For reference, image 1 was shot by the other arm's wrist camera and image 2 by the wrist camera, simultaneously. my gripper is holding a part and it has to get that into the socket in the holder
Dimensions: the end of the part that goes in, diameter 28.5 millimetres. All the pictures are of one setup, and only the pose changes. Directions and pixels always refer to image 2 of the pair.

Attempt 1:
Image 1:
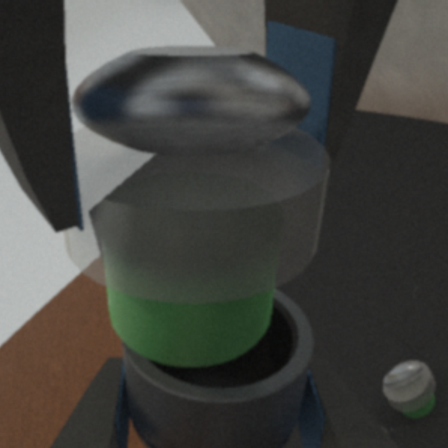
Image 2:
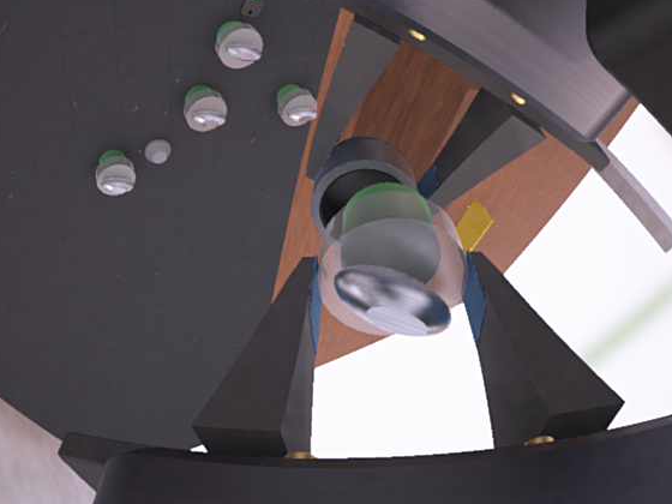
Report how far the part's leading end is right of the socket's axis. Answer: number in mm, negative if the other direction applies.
6.5

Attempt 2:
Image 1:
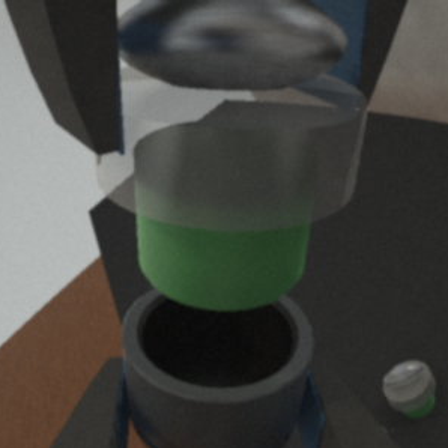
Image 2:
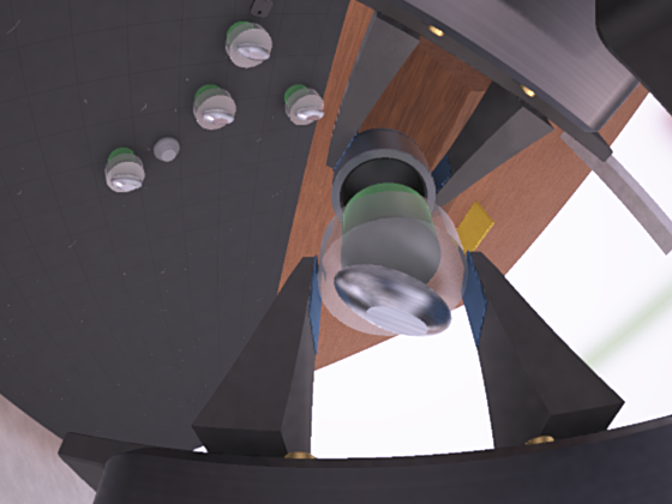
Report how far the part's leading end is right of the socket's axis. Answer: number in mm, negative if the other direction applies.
0.0

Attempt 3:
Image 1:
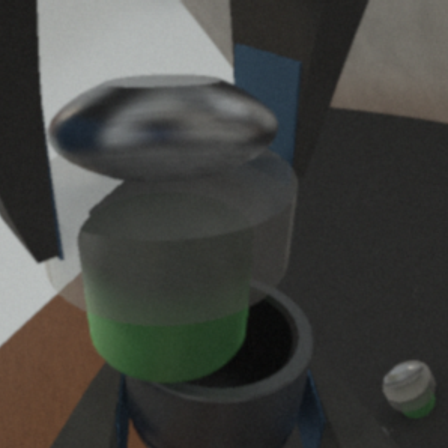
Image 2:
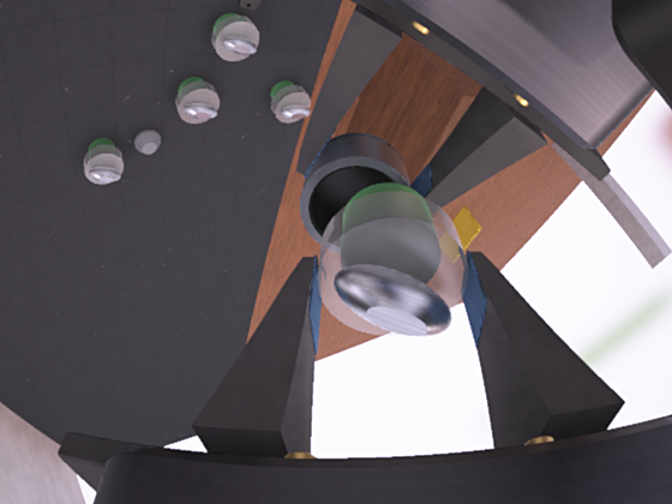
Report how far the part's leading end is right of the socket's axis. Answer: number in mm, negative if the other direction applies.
9.3
